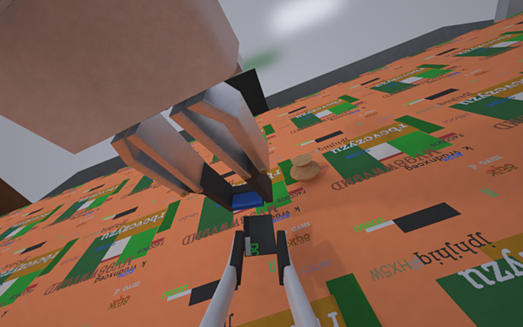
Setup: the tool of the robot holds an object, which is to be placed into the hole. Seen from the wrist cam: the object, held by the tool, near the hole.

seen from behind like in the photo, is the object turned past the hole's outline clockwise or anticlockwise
clockwise

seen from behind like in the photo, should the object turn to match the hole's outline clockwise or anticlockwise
anticlockwise

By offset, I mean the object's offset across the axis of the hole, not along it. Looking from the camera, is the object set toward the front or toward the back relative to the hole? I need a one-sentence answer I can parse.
It is set toward the front.

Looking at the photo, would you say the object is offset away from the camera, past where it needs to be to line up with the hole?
No

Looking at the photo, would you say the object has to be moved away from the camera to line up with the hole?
Yes

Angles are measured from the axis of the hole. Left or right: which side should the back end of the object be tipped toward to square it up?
Left

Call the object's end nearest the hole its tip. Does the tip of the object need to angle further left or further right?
Further right

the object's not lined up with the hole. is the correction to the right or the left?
to the left

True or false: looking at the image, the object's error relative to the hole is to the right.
True
